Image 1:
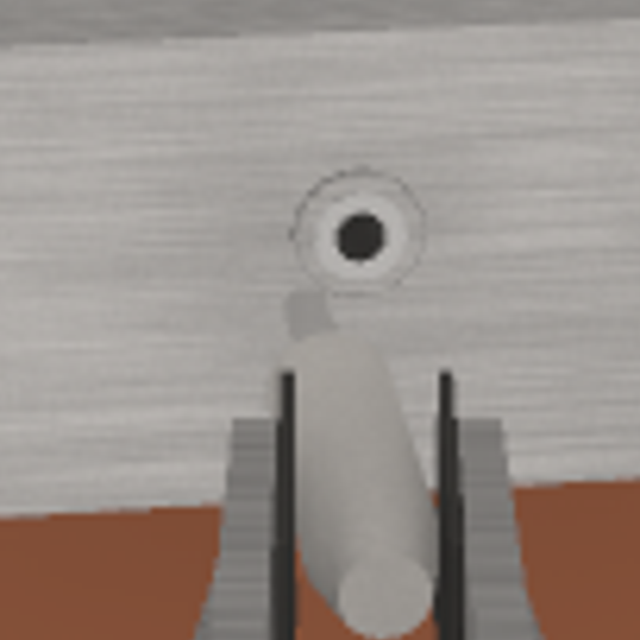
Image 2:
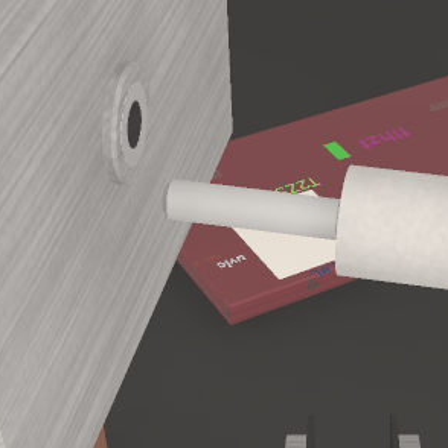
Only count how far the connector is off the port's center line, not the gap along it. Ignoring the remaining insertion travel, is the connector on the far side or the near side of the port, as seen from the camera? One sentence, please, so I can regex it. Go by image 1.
It is on the far side.
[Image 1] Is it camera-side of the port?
No.
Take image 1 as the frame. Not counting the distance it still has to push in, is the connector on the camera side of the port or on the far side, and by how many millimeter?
On the far side, 3 mm.
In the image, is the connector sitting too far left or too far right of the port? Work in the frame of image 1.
Left
